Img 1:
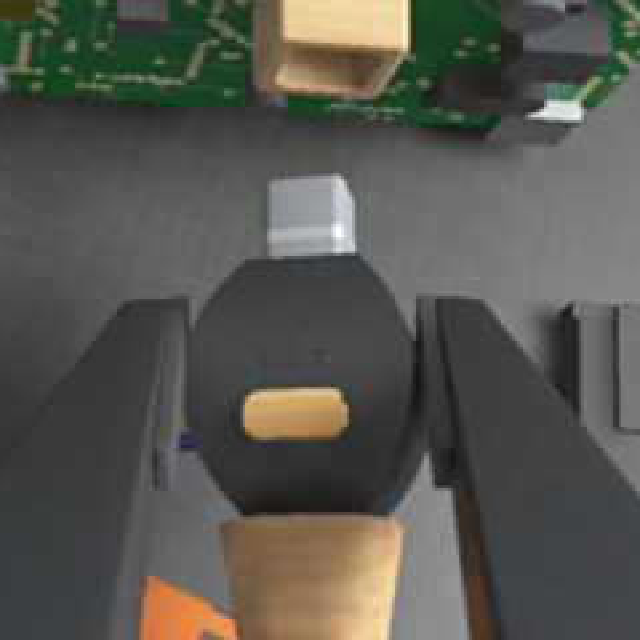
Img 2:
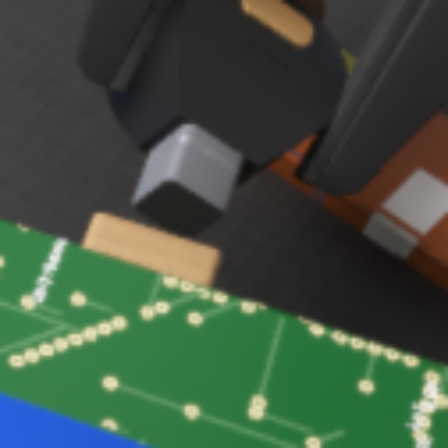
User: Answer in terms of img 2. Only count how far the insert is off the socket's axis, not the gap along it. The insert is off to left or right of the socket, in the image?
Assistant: Right
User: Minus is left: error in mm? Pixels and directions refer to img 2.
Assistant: 1.2 mm
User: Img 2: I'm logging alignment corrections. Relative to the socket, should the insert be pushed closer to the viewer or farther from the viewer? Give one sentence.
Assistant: It should be pushed closer to the viewer.
